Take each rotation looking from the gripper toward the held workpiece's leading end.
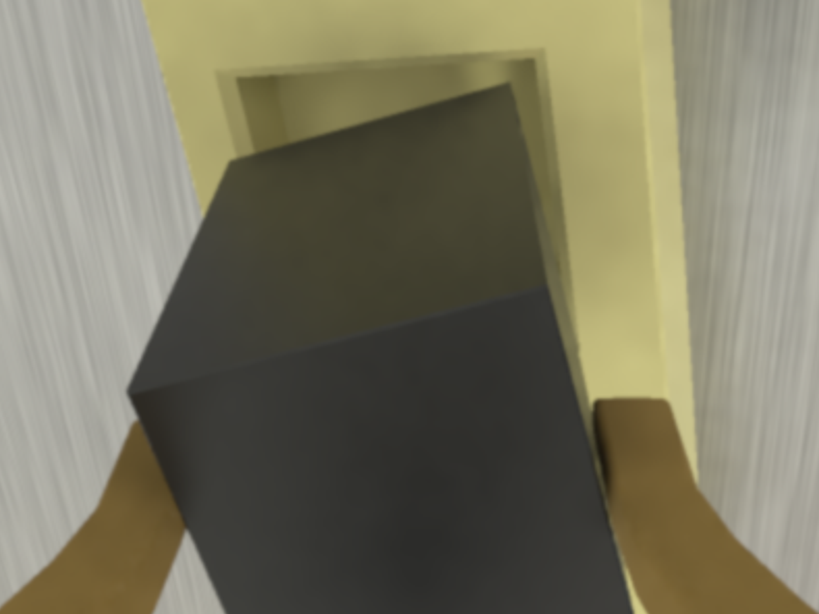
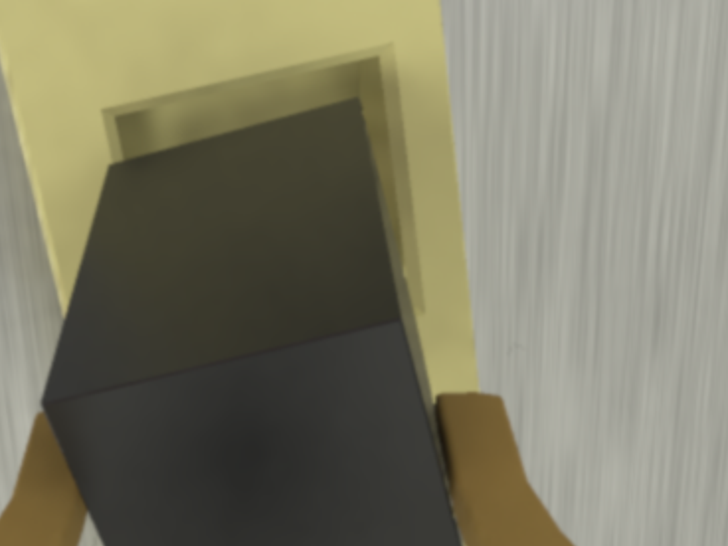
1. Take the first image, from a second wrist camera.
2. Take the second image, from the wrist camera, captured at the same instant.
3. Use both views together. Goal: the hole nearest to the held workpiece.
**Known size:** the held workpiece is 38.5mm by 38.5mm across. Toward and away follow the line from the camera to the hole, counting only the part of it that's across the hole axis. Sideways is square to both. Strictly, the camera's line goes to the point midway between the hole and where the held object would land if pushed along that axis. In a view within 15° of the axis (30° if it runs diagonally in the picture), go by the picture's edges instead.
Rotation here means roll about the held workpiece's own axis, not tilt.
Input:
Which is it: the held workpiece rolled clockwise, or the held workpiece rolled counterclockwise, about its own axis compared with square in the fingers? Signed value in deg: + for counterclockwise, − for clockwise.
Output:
13
